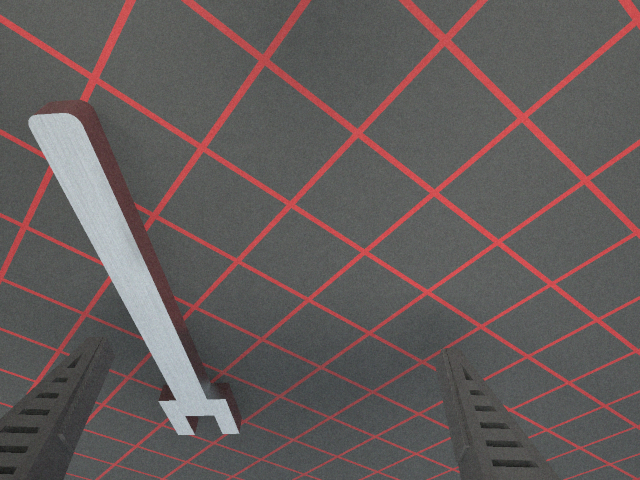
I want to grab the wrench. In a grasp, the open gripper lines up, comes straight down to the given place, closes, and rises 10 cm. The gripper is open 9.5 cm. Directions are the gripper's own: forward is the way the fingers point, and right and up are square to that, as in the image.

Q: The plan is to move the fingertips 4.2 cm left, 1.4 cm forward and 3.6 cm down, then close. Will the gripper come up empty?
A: Yes

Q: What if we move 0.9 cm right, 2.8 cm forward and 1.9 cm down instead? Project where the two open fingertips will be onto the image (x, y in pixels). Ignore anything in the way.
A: (178, 314) and (437, 323)
